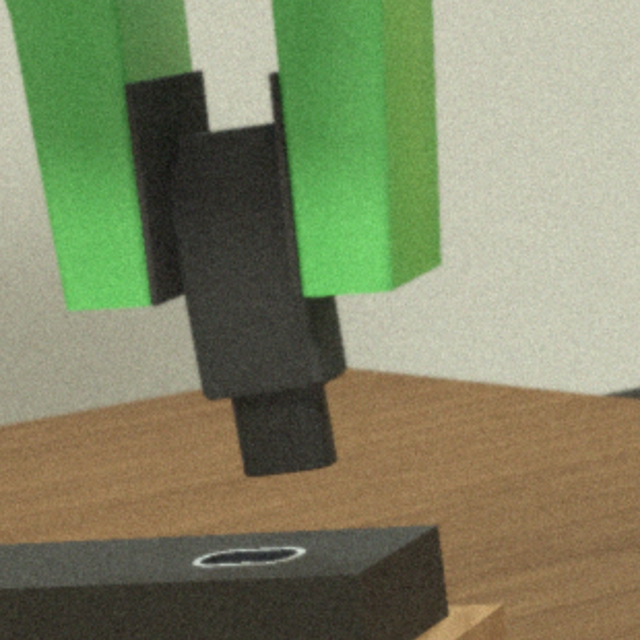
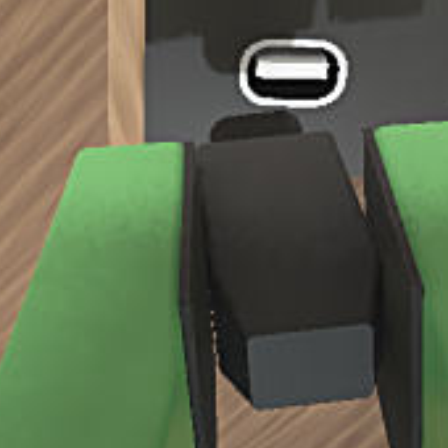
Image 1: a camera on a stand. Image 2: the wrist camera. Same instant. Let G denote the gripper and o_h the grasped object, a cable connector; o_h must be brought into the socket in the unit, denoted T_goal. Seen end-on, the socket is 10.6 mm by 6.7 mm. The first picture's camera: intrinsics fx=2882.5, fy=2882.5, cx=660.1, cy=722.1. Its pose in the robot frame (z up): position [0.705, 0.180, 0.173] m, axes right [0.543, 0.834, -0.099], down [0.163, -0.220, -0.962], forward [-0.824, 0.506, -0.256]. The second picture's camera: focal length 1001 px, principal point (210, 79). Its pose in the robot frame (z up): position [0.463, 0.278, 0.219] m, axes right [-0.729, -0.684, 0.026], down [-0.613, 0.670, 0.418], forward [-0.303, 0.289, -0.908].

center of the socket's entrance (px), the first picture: (249, 557)
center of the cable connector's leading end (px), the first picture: (291, 469)
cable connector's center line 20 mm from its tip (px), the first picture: (258, 284)
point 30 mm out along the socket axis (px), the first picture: (210, 278)
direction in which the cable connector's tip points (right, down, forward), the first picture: [0.14, 0.96, 0.24]
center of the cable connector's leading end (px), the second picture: (255, 137)
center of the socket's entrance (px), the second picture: (292, 73)
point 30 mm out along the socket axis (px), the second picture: (327, 216)
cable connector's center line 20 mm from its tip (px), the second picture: (281, 243)
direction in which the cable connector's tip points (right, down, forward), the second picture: [-0.07, -0.42, 0.90]
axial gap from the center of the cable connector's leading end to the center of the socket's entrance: 8.7 mm
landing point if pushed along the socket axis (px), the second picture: (250, 102)
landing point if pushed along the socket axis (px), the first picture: (302, 547)

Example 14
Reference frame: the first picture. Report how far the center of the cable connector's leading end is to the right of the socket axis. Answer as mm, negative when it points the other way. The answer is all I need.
5.8

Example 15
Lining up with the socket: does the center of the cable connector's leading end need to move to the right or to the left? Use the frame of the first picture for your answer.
left

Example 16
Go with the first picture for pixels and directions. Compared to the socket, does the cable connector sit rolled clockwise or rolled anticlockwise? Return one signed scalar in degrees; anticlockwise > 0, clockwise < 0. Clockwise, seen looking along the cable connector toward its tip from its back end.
7

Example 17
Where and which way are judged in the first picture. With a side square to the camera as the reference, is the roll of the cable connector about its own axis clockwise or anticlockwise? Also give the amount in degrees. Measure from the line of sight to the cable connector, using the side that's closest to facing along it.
18° clockwise

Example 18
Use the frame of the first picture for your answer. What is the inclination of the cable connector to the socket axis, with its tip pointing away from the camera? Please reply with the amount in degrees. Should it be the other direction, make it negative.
-1

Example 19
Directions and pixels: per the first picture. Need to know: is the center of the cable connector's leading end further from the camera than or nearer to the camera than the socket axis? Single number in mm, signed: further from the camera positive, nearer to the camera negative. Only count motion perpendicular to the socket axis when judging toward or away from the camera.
1.5

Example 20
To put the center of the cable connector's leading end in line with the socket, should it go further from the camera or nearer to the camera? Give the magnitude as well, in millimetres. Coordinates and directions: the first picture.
1.5 mm nearer

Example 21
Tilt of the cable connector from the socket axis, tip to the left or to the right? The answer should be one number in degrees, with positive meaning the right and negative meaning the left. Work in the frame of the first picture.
2

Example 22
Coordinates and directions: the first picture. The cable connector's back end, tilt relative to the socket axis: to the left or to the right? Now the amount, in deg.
2° left

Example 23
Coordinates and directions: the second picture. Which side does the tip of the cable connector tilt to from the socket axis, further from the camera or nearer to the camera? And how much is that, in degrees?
1° nearer
